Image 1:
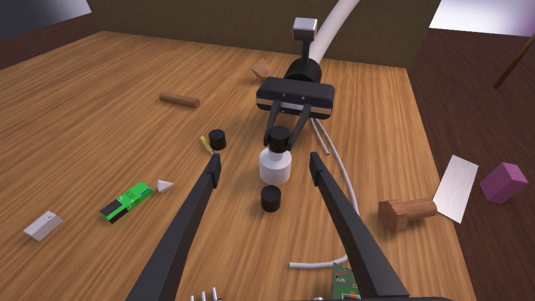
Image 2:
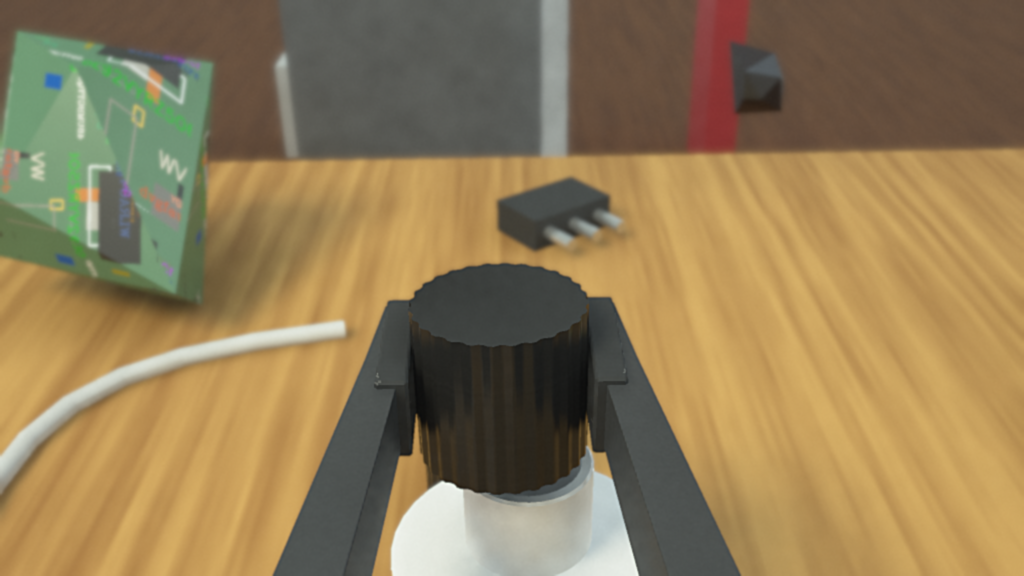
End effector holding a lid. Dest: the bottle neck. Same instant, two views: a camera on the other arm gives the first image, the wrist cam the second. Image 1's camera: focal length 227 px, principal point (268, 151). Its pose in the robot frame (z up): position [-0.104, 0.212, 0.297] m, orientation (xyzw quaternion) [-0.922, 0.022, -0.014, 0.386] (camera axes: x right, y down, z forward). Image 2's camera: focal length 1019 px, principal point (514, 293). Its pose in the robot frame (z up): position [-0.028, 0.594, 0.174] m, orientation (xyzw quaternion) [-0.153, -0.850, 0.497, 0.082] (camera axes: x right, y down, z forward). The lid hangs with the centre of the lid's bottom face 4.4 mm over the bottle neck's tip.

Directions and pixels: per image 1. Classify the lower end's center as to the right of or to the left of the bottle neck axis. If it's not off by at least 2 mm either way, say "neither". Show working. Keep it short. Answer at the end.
Lower end at (278, 146), bottle neck at (275, 147)
Gap along the axis ≈ 4.4 mm
Pushed straight on, it lands at (278, 148)
Its miss has a component of 2.7 px to the right
Scale that way ≈ 0.66 px/mm
Offset = 2.7 / 0.66 = 4.1 mm
=> Right

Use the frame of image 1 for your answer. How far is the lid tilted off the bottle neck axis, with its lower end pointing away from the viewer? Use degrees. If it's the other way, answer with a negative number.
2
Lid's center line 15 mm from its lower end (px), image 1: (279, 139)
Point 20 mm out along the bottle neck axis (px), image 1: (276, 137)
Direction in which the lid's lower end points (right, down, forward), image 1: [-0.01, 0.68, 0.73]
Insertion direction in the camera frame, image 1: [-0.01, 0.71, 0.70]
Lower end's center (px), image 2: (503, 442)
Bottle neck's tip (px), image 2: (527, 460)
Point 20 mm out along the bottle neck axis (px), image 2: (526, 365)
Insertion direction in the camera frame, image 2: [0.01, 0.87, 0.49]
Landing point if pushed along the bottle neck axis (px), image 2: (504, 461)

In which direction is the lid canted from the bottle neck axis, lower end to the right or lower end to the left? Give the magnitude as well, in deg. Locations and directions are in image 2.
1° right
